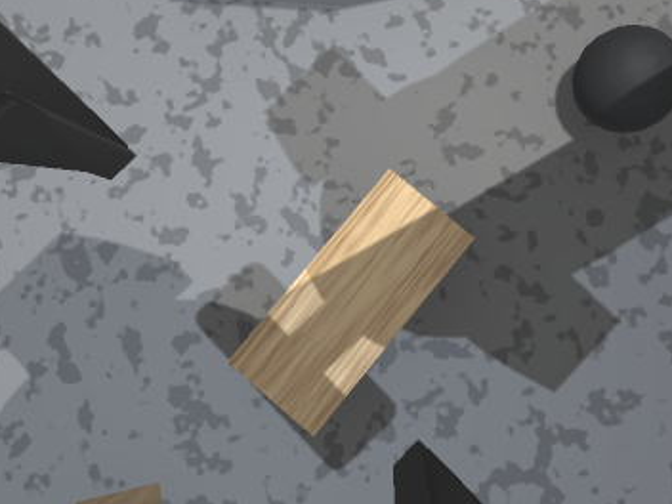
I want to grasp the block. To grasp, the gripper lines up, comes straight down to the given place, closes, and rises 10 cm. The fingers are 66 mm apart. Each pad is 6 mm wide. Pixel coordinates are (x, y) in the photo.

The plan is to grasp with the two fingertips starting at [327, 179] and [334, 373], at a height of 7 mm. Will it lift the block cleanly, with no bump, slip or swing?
No
